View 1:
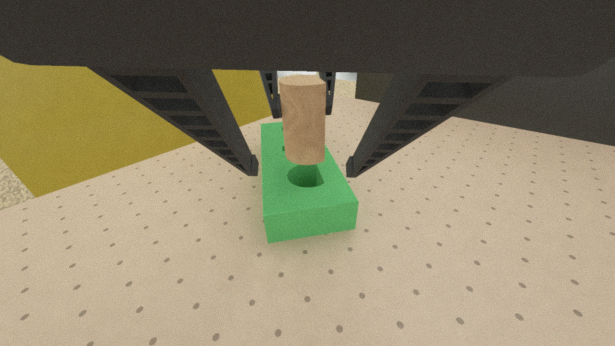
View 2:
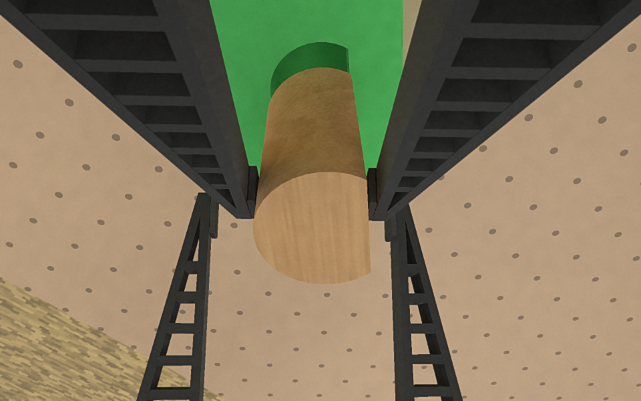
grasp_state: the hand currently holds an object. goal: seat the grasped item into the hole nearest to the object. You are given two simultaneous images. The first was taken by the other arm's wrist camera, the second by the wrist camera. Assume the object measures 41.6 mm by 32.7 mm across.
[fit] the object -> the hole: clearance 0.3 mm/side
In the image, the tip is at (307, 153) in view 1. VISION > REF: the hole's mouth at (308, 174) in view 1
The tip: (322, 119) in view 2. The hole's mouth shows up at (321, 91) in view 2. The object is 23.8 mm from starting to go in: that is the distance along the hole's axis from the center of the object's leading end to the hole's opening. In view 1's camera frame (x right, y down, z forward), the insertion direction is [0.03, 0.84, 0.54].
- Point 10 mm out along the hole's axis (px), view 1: (308, 166)
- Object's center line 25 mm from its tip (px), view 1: (306, 128)
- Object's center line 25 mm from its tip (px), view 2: (323, 155)
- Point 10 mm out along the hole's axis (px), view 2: (321, 102)
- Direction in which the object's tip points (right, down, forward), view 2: [-0.02, -0.61, 0.79]
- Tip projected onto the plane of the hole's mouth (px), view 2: (321, 91)
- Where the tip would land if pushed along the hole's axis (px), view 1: (308, 174)
